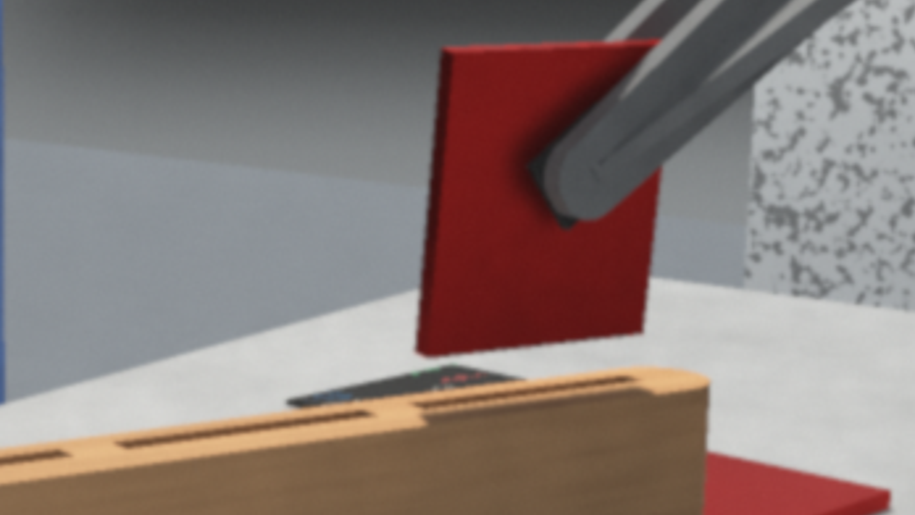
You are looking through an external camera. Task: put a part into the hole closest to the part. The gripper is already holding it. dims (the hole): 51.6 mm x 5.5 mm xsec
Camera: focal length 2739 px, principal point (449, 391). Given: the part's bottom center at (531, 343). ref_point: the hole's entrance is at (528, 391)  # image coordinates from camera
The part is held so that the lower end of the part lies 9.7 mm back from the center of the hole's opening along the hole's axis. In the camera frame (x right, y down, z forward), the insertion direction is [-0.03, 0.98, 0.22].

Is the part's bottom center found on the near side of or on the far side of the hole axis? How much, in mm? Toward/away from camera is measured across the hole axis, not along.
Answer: Hard to tell from this view: probably between 11.0 mm to the near side and 1.0 mm to the near side. I'd look again from closer, or from another side.

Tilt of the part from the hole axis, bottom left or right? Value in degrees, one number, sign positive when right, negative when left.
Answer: -3

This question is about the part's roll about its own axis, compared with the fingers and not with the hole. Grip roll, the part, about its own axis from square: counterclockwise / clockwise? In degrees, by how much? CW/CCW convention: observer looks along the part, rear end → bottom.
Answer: clockwise, 1°

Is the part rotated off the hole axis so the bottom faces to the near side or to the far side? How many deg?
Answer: far side, 4°

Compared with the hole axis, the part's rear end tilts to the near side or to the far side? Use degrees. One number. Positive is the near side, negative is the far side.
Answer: 4
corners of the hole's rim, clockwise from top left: (407, 403), (624, 375), (643, 380), (424, 409)
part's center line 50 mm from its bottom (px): (558, 79)
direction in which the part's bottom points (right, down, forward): [-0.09, 0.95, 0.30]
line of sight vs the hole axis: 77°
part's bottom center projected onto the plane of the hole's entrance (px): (529, 394)
